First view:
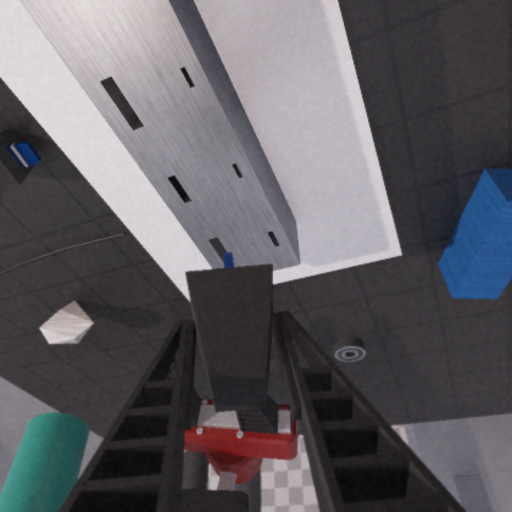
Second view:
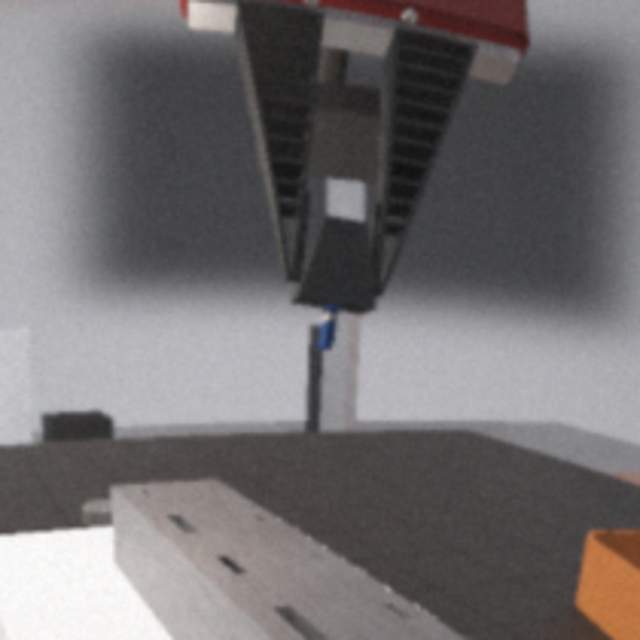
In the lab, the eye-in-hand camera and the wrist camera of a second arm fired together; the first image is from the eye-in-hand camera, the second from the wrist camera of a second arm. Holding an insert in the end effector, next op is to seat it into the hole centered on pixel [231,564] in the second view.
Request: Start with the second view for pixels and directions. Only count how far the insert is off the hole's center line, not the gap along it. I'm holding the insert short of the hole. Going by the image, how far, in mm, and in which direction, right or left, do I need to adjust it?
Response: 26 mm, left
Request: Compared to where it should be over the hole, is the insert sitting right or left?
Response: right
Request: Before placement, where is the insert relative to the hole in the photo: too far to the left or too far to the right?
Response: It's too far to the right.
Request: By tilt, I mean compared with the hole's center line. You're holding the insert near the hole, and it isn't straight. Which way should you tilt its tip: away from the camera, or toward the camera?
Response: away
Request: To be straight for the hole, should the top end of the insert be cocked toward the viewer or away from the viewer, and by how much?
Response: Toward the viewer, 5°
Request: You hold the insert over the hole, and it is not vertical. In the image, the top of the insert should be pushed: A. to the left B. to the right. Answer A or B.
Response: A
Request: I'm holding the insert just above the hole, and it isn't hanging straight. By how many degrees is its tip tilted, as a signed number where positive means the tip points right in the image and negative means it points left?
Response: -6°
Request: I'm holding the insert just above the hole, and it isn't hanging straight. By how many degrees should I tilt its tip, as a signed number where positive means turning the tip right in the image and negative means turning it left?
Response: 6°
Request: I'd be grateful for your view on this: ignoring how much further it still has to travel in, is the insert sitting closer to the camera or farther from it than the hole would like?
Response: farther
